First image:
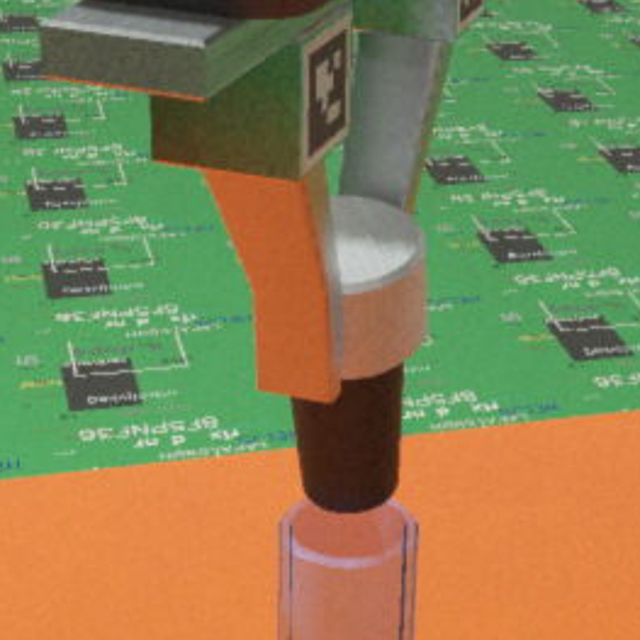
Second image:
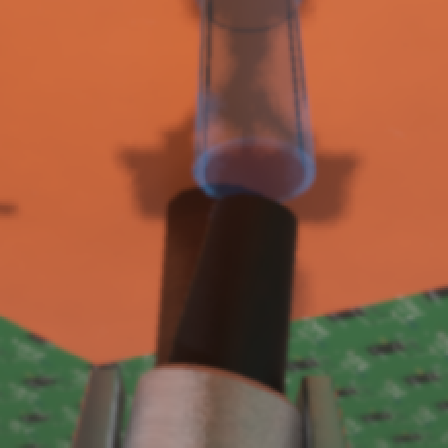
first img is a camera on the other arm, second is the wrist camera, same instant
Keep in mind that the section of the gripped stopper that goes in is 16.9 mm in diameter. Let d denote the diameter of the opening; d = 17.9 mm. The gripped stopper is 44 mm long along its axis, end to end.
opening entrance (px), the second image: (254, 175)
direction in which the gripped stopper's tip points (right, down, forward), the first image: [-0.01, 0.83, 0.56]
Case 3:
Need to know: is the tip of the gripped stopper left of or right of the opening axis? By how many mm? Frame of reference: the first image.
0 mm
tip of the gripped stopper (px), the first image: (350, 480)
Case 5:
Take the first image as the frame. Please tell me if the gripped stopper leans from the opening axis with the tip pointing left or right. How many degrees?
right, 3°
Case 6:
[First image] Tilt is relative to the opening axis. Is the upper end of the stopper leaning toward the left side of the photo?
Yes
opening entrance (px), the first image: (348, 525)
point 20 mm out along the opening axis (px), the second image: (257, 287)
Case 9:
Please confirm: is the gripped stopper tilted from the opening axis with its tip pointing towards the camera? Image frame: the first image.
no
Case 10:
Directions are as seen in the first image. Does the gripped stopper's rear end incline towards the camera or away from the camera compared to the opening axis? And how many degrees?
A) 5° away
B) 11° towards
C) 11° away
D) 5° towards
B
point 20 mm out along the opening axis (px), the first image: (351, 410)
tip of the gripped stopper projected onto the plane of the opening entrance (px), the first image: (349, 526)
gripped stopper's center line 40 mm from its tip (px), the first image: (340, 262)
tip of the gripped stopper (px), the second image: (255, 217)
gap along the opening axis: 8 mm
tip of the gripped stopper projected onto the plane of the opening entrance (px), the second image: (253, 175)
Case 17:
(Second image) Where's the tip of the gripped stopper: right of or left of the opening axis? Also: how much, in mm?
0 mm
